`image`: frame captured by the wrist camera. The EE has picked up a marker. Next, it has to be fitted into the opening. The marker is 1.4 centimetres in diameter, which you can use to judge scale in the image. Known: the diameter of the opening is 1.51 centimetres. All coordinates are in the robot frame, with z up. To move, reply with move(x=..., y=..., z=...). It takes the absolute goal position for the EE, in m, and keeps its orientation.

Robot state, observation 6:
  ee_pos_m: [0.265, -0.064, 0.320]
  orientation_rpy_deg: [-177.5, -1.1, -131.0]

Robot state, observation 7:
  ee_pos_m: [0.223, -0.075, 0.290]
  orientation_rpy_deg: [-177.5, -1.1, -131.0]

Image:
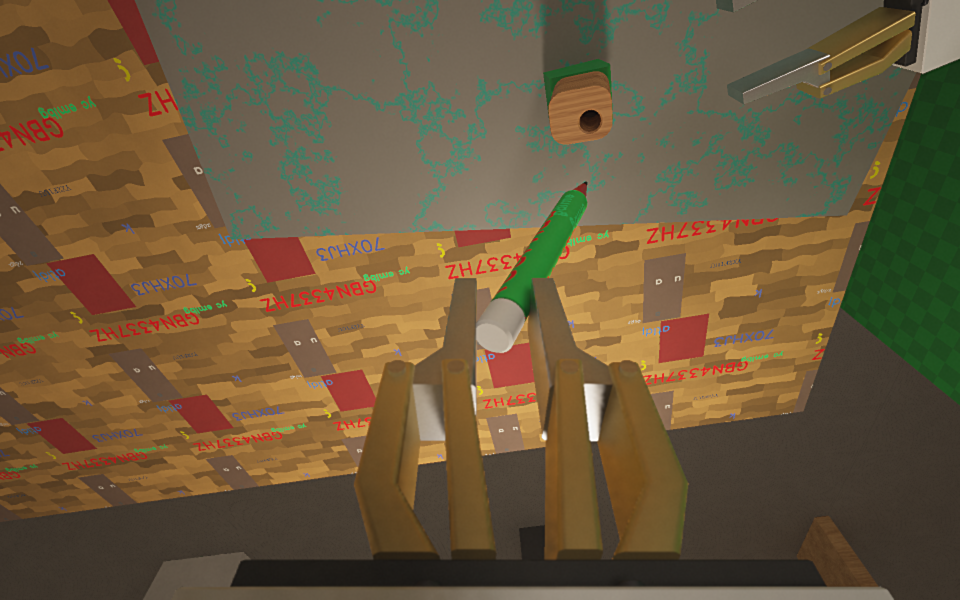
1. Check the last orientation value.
[-177.5, -1.1, -131.0]
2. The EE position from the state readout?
[0.223, -0.075, 0.290]
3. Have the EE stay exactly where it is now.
move(x=0.223, y=-0.075, z=0.290)
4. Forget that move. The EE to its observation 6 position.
move(x=0.265, y=-0.064, z=0.320)
